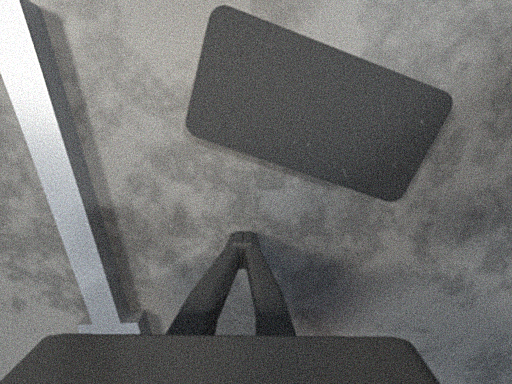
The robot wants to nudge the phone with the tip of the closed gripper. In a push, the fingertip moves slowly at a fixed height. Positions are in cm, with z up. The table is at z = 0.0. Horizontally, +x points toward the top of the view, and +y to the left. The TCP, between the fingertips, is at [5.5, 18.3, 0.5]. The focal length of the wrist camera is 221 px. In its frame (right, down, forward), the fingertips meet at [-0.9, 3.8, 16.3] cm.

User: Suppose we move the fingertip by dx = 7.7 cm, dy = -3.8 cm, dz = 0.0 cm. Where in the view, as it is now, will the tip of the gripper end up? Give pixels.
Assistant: [301, 136]

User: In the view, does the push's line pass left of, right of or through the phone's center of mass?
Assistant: Through it

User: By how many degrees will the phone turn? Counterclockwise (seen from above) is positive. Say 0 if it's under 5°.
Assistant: 0
